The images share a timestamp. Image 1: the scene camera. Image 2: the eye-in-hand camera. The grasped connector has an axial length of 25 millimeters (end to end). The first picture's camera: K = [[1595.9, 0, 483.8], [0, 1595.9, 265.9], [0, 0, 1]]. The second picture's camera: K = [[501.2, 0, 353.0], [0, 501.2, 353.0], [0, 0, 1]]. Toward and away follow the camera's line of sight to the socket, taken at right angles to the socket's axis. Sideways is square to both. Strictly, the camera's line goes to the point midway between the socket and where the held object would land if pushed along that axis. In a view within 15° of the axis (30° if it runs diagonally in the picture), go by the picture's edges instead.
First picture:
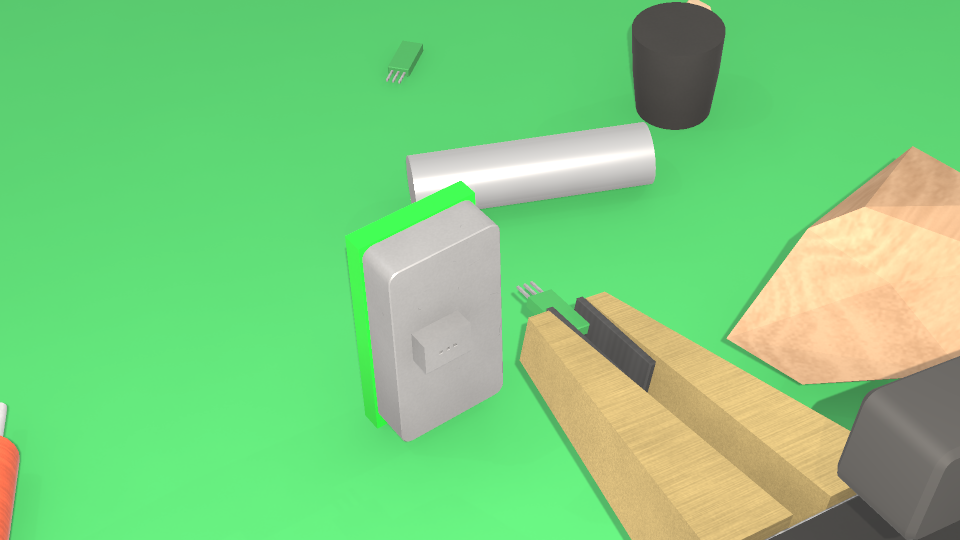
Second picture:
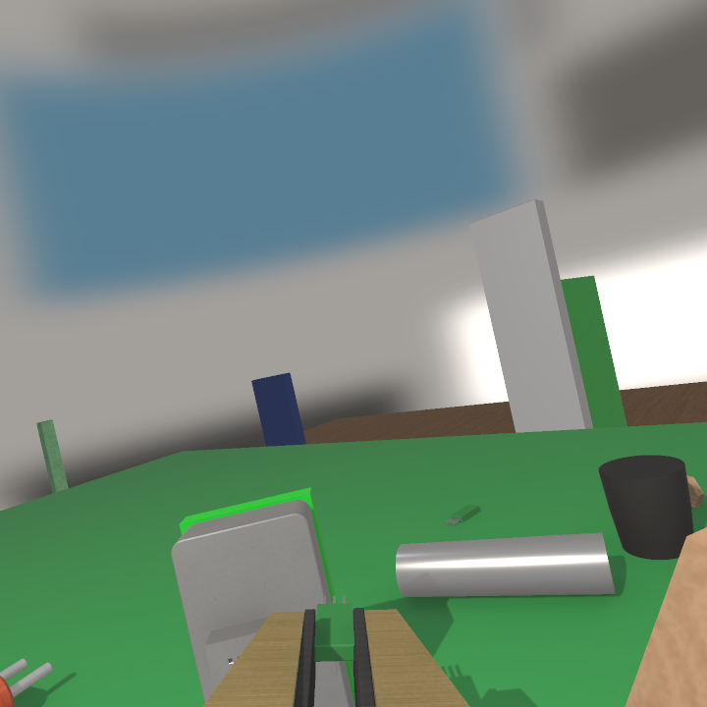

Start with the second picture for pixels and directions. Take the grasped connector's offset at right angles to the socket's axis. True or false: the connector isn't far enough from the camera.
True
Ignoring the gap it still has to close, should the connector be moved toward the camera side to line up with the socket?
No
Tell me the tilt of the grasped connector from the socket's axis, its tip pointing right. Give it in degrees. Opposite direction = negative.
0
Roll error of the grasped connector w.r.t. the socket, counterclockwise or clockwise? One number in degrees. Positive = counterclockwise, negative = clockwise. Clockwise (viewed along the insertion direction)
-12
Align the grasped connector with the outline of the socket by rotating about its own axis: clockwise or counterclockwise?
counterclockwise
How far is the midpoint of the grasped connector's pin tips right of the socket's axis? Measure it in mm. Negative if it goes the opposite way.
22
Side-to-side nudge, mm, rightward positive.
-22 mm
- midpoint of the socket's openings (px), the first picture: (448, 348)
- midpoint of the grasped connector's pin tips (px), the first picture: (524, 284)
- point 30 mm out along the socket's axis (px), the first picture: (509, 410)
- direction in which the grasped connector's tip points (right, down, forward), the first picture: [-0.58, -0.54, 0.60]
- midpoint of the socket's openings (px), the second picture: (240, 658)
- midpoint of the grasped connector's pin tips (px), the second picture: (334, 597)
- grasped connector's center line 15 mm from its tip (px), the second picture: (334, 628)
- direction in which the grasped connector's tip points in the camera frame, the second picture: [-0.04, 0.01, 1.00]
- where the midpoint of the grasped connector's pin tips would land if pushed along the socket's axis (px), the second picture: (334, 596)
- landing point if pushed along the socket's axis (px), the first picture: (524, 284)
